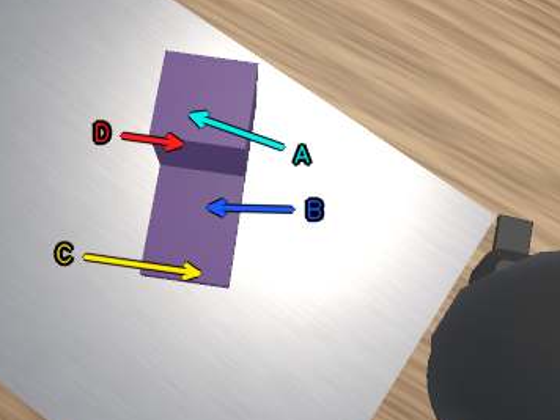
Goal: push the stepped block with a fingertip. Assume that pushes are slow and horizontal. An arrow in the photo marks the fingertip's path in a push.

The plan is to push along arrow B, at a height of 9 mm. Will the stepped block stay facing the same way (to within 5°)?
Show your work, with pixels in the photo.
The push goes from (291, 209) to (210, 207).
In the photo, it goes mostly left.
The center of mass is at (204, 139). Projected to the push's height, it's at (206, 149).
The push's line passes below the center of mass.
Pushing left, below the center of mass, turns it clockwise.
Answer: No
